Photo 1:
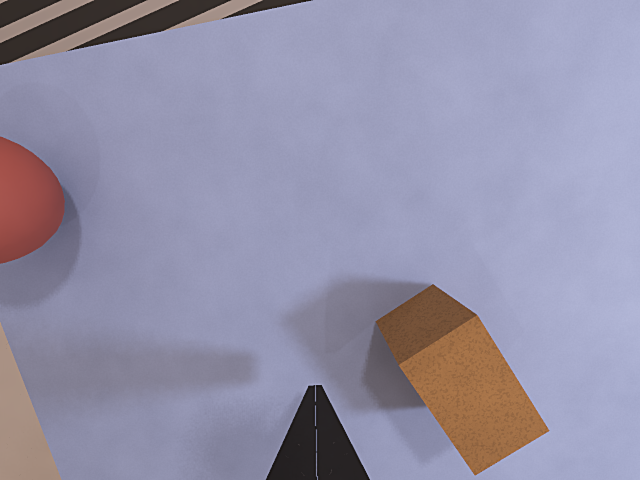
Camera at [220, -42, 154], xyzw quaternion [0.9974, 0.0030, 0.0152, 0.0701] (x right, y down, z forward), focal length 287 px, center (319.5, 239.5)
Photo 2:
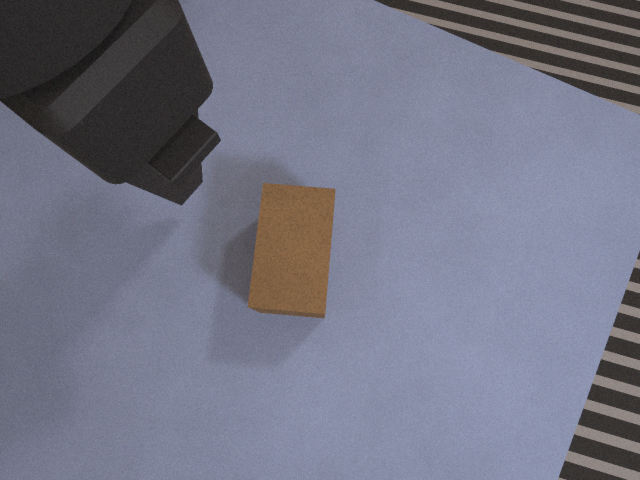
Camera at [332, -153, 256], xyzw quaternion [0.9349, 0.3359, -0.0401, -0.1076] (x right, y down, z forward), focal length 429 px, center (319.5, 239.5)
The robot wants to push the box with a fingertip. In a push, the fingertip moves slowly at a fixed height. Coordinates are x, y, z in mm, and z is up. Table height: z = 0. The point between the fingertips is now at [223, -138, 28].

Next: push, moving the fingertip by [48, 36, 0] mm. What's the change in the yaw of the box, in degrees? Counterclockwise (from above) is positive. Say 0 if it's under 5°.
-26

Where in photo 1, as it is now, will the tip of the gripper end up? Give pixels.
[418, 329]

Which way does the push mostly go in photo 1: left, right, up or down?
right

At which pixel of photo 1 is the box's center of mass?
[451, 369]

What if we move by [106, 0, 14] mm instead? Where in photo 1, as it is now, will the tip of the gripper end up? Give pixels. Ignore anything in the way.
[556, 419]

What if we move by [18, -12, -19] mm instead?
[347, 394]
